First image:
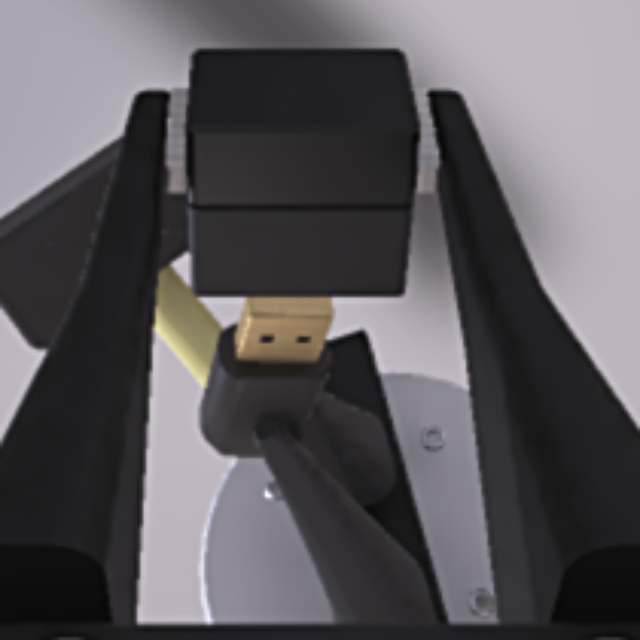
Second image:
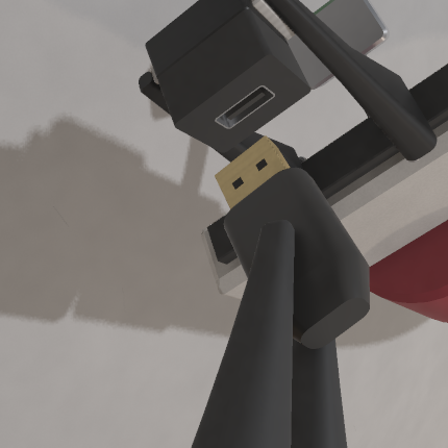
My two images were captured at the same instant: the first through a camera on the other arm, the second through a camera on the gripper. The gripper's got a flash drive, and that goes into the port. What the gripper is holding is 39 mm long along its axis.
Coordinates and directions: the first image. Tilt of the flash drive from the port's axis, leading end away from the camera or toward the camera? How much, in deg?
toward, 12 degrees

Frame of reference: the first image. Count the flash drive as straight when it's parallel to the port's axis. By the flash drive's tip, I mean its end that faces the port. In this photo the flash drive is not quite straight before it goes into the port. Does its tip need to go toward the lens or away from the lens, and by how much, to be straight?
Away from the lens, 12°

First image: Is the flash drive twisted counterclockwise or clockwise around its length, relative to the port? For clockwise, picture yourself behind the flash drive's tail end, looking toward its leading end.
clockwise

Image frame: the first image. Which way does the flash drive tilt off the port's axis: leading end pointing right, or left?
right

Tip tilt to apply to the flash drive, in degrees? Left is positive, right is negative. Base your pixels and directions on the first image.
+10°

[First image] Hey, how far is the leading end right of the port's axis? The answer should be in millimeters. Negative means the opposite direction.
-0.5

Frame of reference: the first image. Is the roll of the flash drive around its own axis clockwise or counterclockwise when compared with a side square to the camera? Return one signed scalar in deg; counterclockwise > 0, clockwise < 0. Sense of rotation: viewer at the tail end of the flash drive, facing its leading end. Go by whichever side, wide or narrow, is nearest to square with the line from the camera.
-21

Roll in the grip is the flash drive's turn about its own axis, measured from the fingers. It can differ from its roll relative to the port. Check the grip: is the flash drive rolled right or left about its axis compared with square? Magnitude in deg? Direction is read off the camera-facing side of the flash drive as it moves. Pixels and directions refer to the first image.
left, 5 degrees

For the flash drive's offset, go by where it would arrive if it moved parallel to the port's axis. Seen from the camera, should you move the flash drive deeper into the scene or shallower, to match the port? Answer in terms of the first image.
Shallower

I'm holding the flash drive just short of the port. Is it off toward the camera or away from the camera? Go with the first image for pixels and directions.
It's off away from the camera.
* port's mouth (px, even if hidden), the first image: (296,248)
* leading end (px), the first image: (291,302)
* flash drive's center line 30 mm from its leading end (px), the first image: (254,412)
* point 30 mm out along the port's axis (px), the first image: (292,416)
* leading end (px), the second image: (246,161)
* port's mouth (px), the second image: (245,107)
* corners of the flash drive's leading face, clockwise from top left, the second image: (213,175), (265,134), (278,147), (227,187)
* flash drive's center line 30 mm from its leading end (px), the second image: (311,279)
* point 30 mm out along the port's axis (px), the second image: (297,225)
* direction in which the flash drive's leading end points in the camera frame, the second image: [-0.42, -0.64, 0.65]
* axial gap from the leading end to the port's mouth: 18.5 mm
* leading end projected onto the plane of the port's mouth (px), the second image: (214,87)
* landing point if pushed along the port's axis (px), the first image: (293,197)

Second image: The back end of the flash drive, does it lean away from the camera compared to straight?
No

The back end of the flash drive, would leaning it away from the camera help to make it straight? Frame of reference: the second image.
Yes

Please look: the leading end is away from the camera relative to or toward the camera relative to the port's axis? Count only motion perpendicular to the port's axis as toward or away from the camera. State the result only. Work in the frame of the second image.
toward

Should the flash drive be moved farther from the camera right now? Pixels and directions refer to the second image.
Yes
